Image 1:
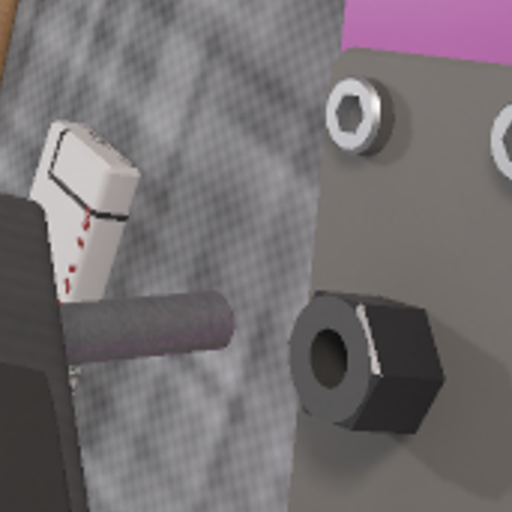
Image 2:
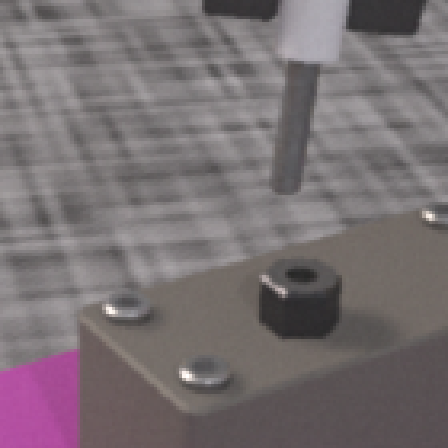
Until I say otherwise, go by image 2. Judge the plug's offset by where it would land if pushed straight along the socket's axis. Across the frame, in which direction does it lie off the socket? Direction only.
left

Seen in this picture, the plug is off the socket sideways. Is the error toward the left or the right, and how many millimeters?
Toward the left, 3 mm

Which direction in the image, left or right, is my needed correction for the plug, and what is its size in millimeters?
Right, 3 mm

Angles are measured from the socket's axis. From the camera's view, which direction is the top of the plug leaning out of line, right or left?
Right

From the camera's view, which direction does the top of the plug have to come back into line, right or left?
Left

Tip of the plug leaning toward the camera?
Yes
